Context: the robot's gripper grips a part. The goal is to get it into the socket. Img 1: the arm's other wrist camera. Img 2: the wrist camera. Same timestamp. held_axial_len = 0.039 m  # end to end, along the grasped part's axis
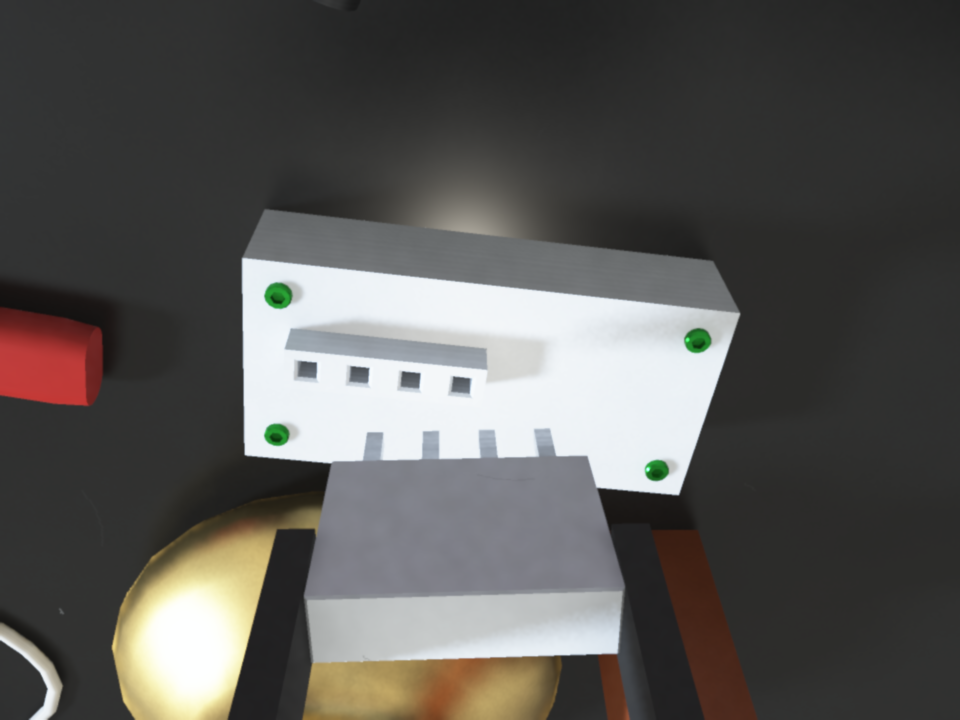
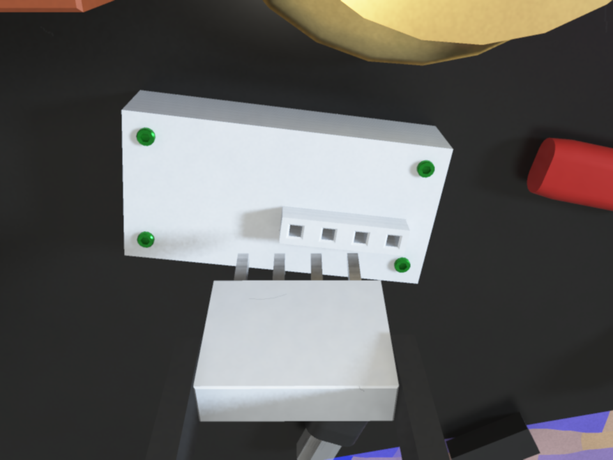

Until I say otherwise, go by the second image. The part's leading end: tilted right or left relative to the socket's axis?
right
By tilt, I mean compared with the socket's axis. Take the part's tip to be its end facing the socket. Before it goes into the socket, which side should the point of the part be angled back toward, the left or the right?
It should be angled back toward the left.
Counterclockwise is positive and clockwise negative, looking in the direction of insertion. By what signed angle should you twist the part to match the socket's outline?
-8°
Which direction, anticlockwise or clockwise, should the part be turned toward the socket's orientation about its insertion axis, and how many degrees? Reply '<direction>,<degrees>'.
clockwise,8
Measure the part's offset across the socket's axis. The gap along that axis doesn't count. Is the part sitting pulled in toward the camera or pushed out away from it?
Pulled in toward the camera, 3 mm.
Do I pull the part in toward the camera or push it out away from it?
Push it out away from the camera, 3 mm.
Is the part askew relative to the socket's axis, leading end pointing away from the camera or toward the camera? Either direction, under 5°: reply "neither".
toward
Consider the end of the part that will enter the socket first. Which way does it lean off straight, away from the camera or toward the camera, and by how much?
Toward the camera, 8°
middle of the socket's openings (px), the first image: (384,379)
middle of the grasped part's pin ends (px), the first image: (458,437)
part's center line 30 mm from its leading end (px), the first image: (463,570)
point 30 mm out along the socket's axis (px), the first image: (367,512)
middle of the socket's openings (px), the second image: (344,237)
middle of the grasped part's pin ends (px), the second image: (298,257)
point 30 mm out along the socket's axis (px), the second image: (358,310)
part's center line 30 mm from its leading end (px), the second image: (296,362)
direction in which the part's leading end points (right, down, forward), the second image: [-0.01, -0.58, 0.81]
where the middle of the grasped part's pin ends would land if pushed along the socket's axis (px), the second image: (297,231)
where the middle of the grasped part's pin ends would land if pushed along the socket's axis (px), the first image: (459,387)
